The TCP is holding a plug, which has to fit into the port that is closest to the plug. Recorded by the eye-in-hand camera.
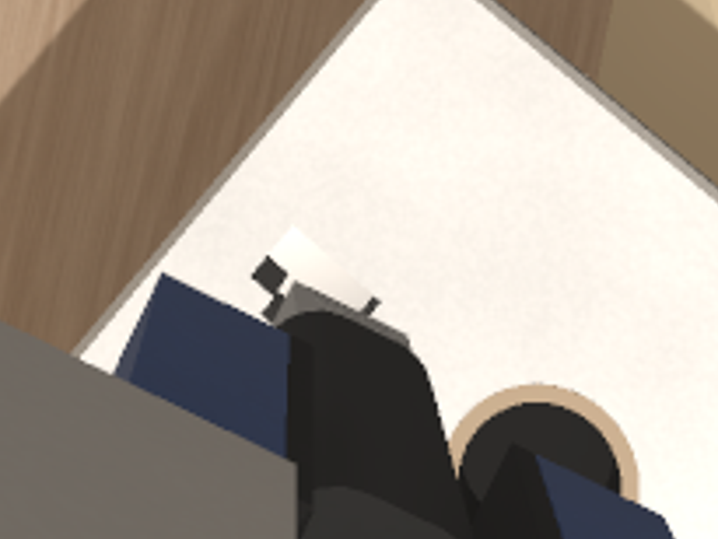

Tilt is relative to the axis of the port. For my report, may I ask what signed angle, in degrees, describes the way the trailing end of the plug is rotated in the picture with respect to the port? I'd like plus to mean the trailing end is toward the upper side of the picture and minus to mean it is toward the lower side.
-4.9°
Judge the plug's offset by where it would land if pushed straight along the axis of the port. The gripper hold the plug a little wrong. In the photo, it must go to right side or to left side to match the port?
Left side
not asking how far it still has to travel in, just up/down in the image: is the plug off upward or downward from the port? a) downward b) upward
a
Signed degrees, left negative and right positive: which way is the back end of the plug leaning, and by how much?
+6.5°
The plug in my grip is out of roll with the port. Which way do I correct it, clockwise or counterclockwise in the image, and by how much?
Clockwise, by 13.9°.
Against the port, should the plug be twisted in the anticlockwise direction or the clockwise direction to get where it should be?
clockwise
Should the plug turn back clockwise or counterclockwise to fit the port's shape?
clockwise
